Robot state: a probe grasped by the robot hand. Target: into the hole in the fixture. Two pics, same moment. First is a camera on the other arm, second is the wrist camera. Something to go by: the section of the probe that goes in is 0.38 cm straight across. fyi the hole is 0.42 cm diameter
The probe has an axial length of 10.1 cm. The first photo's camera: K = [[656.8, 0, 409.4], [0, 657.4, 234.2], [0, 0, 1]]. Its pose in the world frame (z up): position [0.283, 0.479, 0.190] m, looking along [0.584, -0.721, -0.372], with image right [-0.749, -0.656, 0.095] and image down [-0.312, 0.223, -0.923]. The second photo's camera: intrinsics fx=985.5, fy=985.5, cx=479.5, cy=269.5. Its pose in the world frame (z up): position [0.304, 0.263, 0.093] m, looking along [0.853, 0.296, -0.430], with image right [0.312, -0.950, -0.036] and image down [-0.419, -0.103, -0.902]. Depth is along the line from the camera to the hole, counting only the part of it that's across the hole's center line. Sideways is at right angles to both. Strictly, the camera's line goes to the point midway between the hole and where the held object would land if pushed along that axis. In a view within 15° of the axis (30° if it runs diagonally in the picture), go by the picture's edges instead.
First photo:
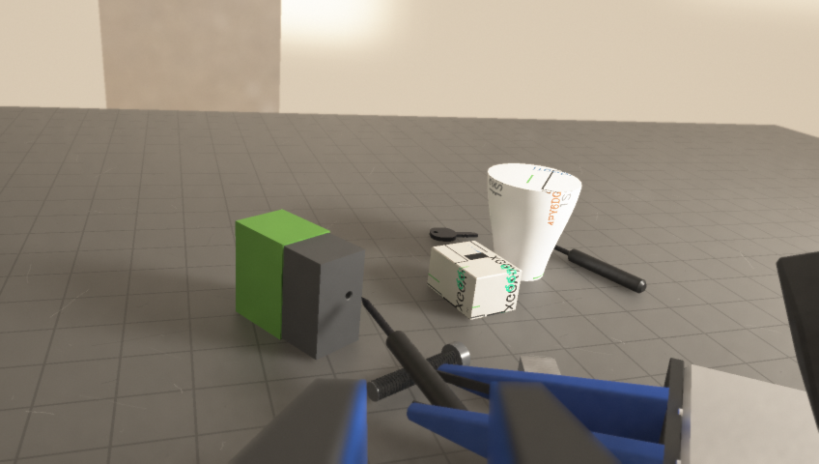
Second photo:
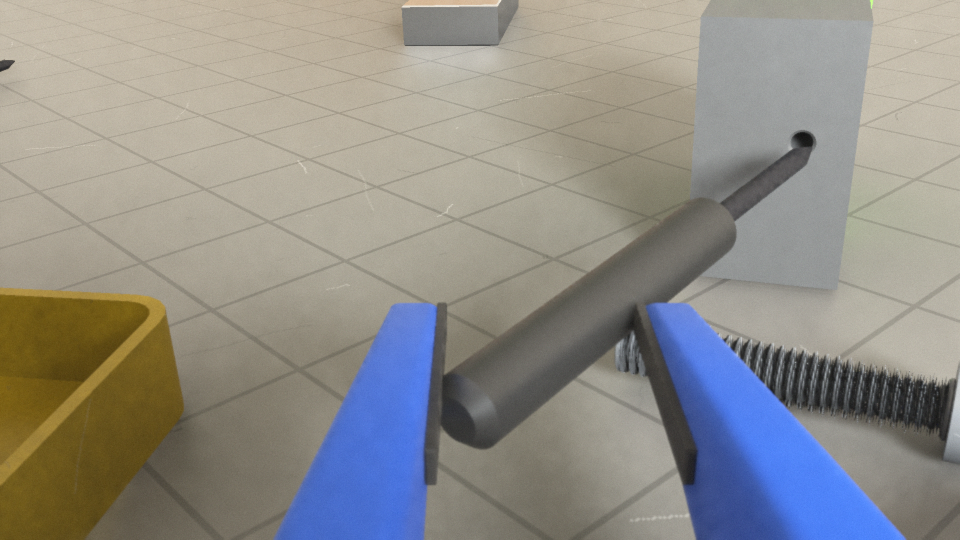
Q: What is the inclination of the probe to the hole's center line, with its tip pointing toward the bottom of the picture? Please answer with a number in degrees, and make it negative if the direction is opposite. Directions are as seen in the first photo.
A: -15
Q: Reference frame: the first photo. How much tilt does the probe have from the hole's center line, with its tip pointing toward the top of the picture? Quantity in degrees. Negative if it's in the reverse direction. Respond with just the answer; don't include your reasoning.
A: 15
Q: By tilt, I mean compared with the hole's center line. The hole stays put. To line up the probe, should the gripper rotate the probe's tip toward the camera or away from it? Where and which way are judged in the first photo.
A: Rotate the tip 16° toward the camera.
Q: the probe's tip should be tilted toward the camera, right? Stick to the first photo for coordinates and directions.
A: yes
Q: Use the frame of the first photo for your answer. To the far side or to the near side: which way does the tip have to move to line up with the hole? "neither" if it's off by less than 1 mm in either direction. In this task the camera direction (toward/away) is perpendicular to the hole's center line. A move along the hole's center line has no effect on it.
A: neither
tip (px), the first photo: (361, 297)
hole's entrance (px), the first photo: (348, 295)
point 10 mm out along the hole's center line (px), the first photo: (362, 302)
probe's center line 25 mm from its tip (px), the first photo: (382, 323)
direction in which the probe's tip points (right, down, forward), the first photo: [-0.45, -0.42, 0.79]
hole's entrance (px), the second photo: (801, 143)
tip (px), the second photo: (811, 148)
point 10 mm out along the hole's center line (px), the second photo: (800, 160)
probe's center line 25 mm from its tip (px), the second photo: (749, 195)
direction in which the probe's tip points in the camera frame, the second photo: [0.63, -0.40, 0.66]
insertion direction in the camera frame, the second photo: [0.31, -0.42, 0.85]
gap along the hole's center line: 0.77 cm
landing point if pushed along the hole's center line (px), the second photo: (812, 135)
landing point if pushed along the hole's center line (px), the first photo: (351, 291)
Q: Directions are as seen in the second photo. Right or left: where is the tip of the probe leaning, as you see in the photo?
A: right
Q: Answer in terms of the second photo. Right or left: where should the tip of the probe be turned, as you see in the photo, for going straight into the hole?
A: left
